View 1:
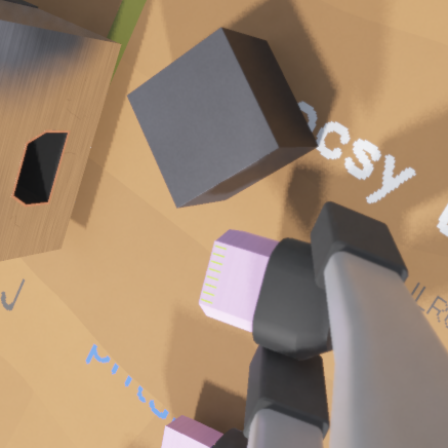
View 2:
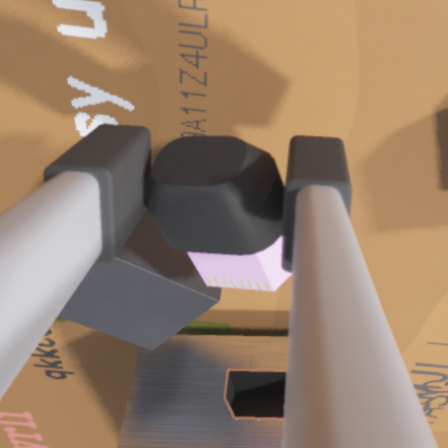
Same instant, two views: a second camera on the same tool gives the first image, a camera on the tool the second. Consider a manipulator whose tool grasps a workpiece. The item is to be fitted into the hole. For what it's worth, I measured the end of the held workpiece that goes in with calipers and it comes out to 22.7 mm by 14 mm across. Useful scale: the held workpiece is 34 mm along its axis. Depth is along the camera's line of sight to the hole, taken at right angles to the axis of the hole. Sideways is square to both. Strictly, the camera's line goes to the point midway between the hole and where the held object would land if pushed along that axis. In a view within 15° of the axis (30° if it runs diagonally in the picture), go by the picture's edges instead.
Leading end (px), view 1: (219, 271)
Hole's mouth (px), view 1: (39, 168)
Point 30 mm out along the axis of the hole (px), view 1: (114, 211)
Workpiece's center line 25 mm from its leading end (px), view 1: (306, 300)
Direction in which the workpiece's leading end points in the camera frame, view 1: [-0.88, -0.21, 0.43]
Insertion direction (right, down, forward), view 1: [-0.83, -0.39, 0.39]
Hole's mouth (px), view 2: (264, 393)
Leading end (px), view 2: (249, 262)
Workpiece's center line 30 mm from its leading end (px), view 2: (206, 174)
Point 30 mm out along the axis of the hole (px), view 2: (256, 345)
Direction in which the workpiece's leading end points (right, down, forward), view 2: [0.21, 0.66, 0.72]
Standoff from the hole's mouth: 65.9 mm
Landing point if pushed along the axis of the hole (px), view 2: (268, 388)
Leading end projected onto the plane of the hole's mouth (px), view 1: (43, 171)
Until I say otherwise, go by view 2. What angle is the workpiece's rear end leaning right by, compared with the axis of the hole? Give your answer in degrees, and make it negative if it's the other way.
-11
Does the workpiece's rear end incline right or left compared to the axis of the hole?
Left
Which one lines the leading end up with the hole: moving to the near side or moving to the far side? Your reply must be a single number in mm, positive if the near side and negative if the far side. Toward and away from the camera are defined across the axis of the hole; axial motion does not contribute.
1.5
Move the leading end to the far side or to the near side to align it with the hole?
Near side
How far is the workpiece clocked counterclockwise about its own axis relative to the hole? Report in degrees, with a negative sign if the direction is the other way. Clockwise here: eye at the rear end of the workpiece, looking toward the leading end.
-11
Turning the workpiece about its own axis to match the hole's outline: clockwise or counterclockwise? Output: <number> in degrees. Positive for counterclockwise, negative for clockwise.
11
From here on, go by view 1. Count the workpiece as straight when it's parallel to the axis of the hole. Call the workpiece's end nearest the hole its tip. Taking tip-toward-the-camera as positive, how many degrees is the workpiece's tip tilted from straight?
-5 degrees
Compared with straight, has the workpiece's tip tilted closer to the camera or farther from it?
Farther from the camera.
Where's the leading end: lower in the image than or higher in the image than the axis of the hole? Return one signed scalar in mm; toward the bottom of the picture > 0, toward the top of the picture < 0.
0.2
